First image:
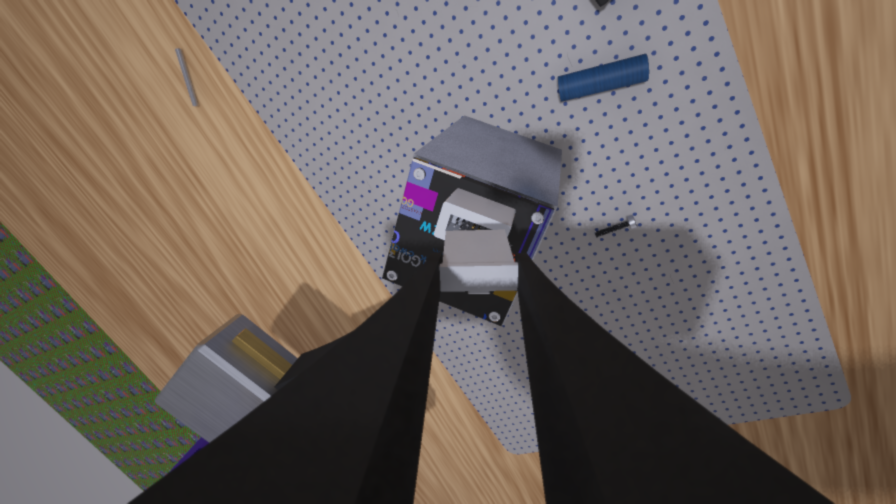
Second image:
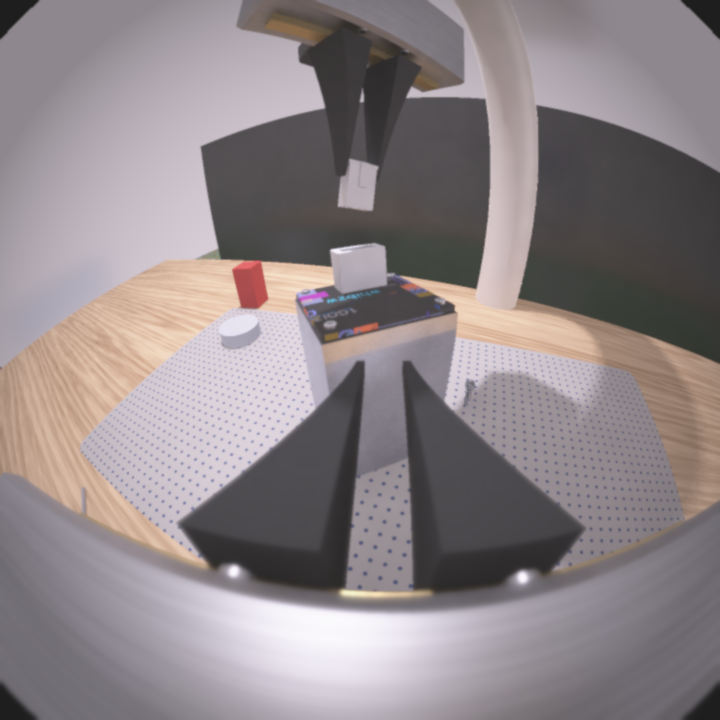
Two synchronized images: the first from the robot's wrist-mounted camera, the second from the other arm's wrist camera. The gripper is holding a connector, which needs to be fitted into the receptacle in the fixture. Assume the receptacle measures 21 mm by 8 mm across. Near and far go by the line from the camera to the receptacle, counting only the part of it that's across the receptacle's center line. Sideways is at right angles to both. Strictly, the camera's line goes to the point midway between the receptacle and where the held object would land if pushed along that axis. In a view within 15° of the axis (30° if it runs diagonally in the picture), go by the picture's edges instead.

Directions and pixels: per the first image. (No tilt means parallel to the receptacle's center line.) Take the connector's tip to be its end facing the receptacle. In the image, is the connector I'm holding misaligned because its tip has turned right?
No
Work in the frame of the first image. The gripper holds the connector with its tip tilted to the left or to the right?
The tip is tilted to the left.
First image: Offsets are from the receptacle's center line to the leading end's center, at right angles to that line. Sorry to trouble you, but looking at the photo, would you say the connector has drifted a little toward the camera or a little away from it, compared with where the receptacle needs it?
toward
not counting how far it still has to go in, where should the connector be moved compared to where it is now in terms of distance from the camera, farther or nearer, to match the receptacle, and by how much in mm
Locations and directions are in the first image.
farther, 8 mm
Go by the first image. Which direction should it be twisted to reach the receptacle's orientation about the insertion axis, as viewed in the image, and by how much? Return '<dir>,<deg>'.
clockwise,19
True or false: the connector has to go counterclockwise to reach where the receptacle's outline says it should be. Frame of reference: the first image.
False.
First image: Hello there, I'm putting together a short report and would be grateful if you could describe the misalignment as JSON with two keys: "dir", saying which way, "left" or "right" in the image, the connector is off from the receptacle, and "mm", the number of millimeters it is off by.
{"dir": "right", "mm": 3}
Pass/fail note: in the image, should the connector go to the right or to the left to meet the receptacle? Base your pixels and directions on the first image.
To the left
